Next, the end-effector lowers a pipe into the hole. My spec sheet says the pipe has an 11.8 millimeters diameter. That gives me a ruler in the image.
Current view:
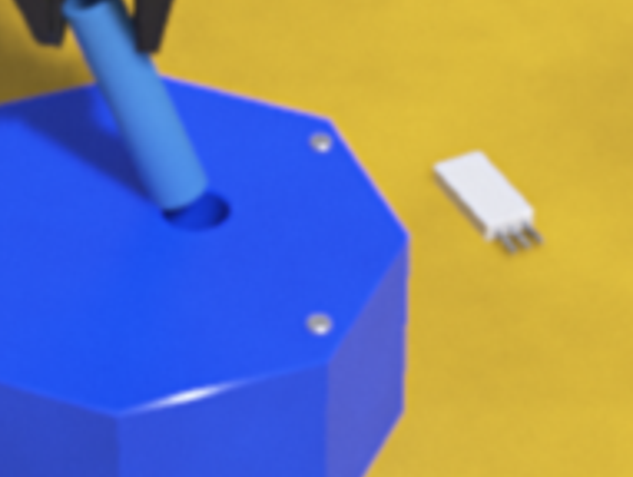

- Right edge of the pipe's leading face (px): [207, 180]
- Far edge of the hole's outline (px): [195, 188]

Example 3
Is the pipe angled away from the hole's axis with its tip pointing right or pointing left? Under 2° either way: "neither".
Right
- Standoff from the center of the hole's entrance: 2.2 mm
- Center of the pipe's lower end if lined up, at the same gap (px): [195, 199]
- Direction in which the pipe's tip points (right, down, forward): [0.32, 0.80, 0.51]
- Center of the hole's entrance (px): [195, 208]
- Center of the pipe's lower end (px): [179, 189]
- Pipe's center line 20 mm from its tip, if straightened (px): [178, 108]
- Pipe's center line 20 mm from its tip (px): [142, 110]
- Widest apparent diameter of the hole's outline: 68 px
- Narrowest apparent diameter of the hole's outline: 41 px
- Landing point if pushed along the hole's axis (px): [179, 198]

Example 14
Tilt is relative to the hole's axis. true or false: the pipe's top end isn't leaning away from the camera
false

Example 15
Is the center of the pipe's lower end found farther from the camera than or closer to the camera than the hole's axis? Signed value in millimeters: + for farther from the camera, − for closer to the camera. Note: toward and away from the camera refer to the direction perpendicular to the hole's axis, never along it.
+3.4
